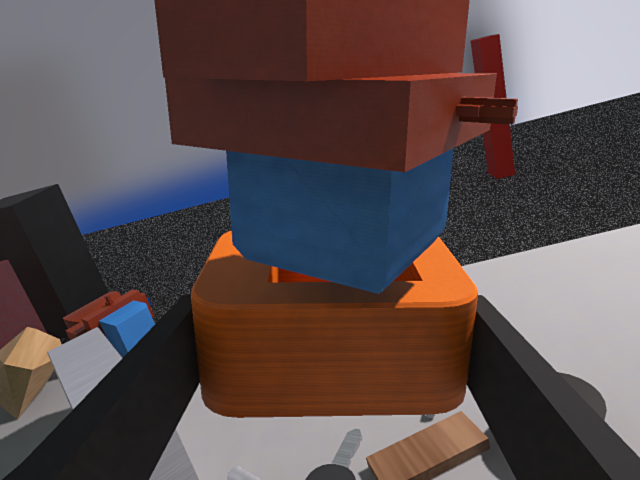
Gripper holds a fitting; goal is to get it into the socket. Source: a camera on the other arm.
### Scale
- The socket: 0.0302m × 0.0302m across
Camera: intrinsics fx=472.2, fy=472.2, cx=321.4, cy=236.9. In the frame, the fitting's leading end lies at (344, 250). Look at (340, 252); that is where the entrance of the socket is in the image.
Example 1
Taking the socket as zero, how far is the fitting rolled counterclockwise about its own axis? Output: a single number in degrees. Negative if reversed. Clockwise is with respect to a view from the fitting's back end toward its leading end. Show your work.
Across its leading end, its midline runs from (287, 237) to (410, 264)
Matched to the socket, that would run from (275, 250) to (413, 249)
So it's rolled about 32° clockwise
Final answer: -32
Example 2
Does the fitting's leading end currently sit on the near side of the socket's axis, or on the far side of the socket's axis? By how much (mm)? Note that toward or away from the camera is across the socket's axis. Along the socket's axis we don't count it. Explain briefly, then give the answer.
Leading end at (344, 250), socket at (340, 252)
Gap along the axis ≈ 7.2 mm
Pushed straight in, it lands at (343, 285)
Its miss has a component of 32.6 px to the near side
Scale that way ≈ 1.93 px/mm
Offset = 32.6 / 1.93 = 16.9 mm
Final answer: 16.9 mm to the near side
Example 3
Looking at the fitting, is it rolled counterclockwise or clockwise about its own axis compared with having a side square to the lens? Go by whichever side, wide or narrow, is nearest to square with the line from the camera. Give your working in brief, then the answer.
Across its leading end, its midline runs from (287, 237) to (410, 264)
Square to the camera, that would run from (275, 248) to (414, 251)
So it's rolled about 28° clockwise
Final answer: Clockwise
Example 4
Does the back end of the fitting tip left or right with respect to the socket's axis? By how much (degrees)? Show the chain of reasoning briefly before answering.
Leading end at (344, 250)
30 mm back along its center line: (348, 78)
If it were straight, that would be at (347, 78)
The difference has a component of 0.6 px right
At about 6.15 px/mm, that's 0.6 / 6.15 = 0.1 mm
Its back end leans asin(0.1 / 30) = 0° that way
Final answer: 0 degrees
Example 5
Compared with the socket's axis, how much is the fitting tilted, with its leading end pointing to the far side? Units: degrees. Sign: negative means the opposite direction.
1
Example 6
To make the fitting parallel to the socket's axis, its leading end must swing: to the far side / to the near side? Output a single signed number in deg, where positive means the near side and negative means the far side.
1
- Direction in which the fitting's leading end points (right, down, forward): [0.00, 0.94, 0.35]
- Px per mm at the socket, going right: 4.5
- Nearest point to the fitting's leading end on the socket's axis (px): (340, 222)
